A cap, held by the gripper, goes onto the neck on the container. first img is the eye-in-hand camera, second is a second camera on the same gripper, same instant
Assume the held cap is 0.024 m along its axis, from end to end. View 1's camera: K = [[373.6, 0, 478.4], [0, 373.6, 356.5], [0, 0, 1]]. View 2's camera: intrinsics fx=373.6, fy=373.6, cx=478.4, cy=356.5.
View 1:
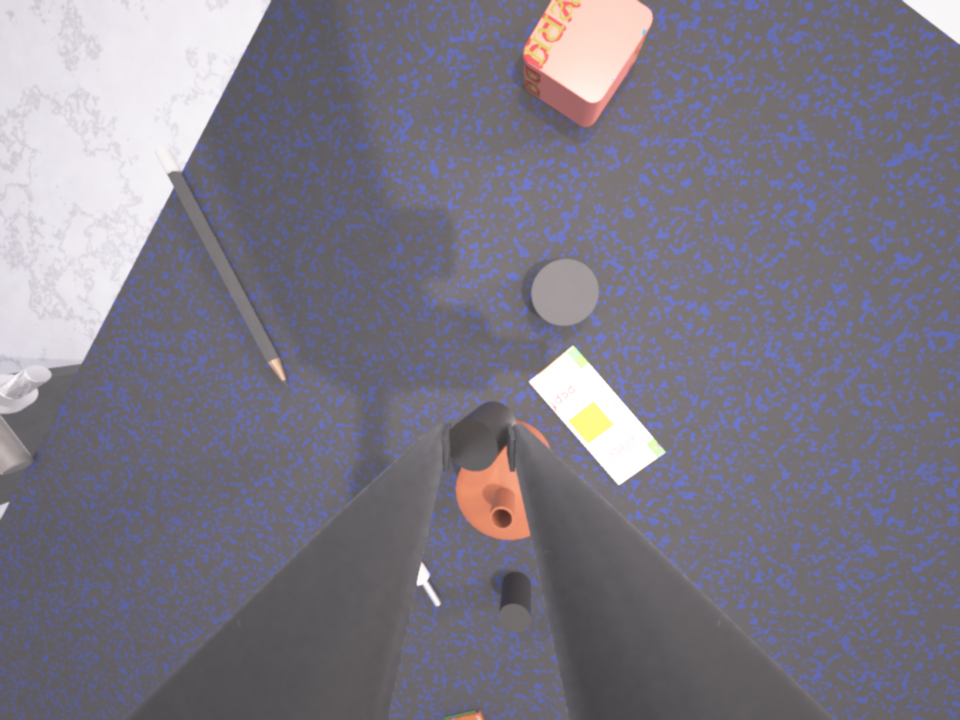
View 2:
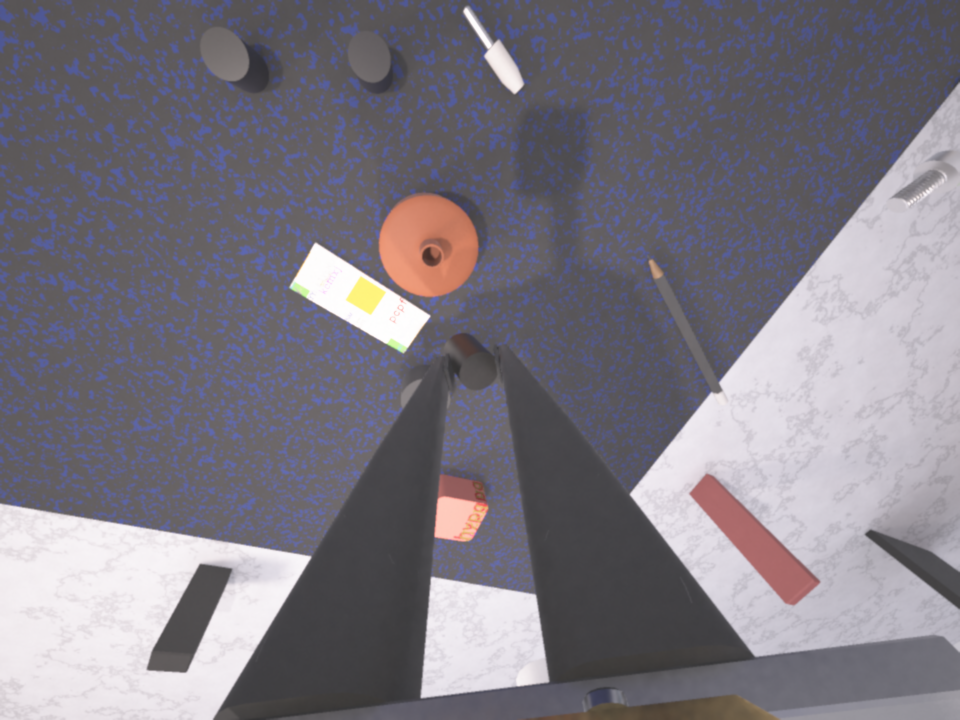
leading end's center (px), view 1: [494, 423]
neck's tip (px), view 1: [501, 518]
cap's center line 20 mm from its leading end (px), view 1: [475, 441]
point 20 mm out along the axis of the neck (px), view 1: [497, 551]
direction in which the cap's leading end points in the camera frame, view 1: [0.33, -0.13, 0.93]
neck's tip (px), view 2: [431, 256]
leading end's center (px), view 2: [461, 350]
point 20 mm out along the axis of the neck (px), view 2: [434, 266]
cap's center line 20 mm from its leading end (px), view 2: [476, 367]
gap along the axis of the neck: 7 mm
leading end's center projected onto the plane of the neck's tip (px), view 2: [459, 344]
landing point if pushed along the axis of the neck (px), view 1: [496, 417]
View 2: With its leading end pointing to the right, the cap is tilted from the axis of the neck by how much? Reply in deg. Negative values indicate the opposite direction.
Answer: -11
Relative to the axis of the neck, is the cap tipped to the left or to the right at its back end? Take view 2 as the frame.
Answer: right
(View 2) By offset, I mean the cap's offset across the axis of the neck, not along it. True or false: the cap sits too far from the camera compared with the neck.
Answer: True
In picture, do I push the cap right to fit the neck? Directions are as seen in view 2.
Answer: No
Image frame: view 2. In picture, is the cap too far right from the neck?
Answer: Yes
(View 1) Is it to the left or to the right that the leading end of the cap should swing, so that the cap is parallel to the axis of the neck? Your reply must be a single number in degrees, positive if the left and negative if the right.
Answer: 11
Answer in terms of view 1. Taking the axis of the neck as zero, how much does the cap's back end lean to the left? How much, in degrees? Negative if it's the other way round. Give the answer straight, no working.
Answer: 11
